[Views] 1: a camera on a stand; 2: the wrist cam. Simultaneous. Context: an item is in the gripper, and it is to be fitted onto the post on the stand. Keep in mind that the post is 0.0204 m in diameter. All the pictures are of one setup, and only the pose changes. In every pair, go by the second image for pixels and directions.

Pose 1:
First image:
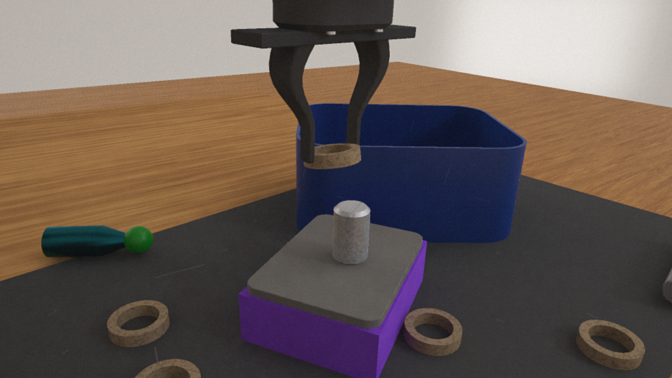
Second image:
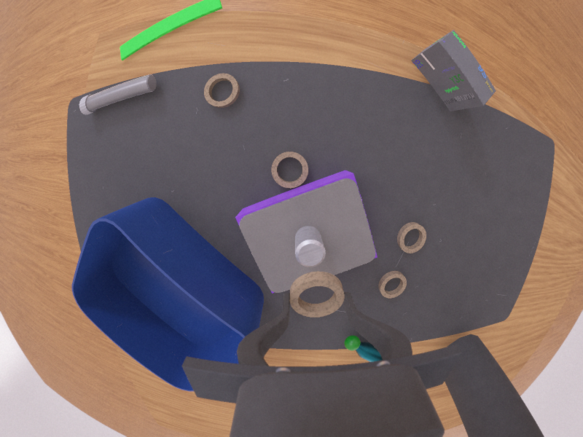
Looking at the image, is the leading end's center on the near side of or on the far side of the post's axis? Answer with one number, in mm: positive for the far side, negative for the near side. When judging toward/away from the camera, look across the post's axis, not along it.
+13.8
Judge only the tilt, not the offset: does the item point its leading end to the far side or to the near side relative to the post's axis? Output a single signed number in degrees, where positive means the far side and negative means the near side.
-9
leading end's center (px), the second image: (316,291)
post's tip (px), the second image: (310,255)

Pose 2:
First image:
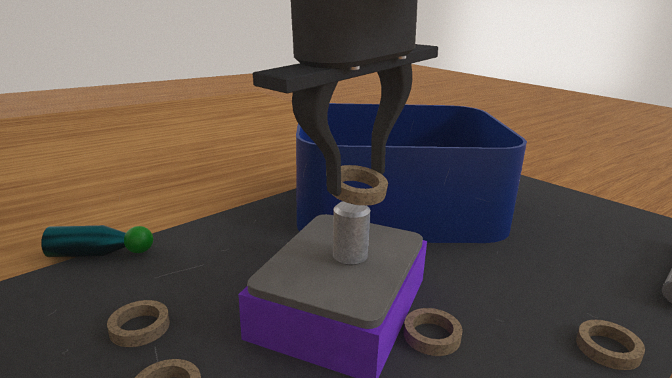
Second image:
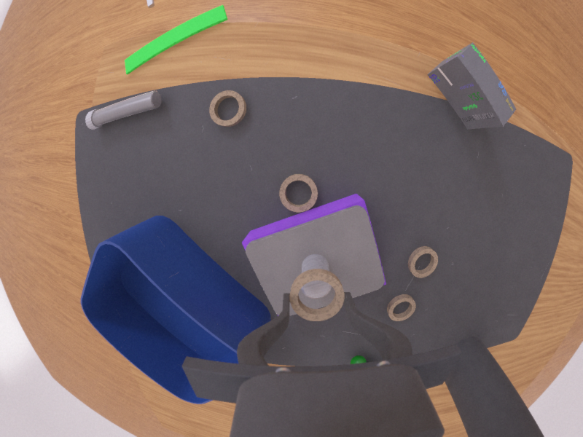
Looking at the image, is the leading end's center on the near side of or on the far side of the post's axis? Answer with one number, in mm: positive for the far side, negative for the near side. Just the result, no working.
-2.7
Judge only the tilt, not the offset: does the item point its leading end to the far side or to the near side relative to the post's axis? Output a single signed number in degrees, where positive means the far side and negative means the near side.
+9
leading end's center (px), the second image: (316,292)
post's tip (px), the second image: (316,287)
